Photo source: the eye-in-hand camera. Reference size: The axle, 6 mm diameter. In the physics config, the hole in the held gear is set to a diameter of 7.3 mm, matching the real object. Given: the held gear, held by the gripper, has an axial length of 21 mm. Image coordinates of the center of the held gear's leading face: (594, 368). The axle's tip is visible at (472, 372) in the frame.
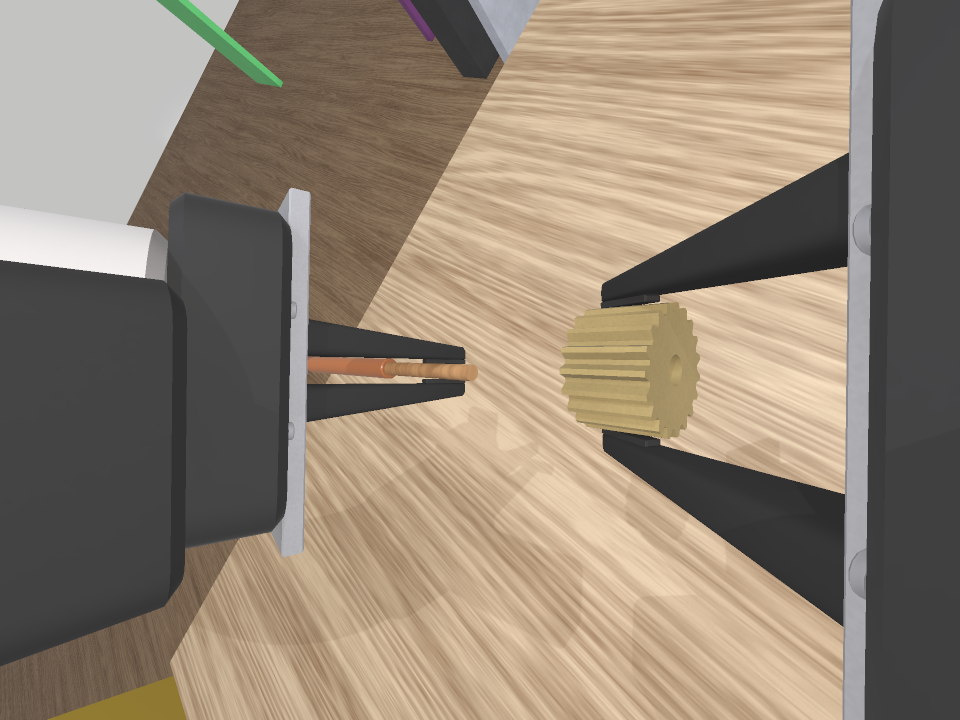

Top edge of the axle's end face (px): (472, 364)
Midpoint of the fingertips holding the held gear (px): (607, 367)
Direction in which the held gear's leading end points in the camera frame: [-0.69, -0.01, 0.73]
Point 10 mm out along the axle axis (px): (491, 373)
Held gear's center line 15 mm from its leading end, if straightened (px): (650, 369)
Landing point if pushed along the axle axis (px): (465, 364)

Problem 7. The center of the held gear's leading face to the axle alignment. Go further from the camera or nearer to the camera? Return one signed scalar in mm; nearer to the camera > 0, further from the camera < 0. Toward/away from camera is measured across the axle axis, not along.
-3

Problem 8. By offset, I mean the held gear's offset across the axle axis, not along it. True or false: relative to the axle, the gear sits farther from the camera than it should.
False

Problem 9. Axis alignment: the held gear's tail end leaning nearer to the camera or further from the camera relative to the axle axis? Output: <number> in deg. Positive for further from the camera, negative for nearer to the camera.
0.0
